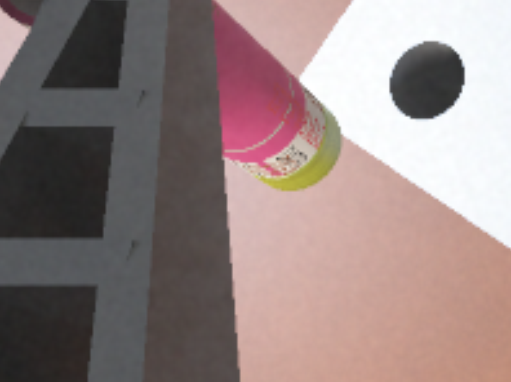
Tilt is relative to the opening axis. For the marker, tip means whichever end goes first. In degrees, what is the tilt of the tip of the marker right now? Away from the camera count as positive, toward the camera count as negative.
+10°
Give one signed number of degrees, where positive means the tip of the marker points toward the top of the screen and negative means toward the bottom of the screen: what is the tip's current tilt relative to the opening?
-7
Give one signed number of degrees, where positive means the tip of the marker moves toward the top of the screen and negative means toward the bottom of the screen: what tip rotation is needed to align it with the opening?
7
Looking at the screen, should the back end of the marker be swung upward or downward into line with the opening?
downward
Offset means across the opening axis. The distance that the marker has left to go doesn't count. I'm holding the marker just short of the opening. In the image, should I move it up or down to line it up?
up
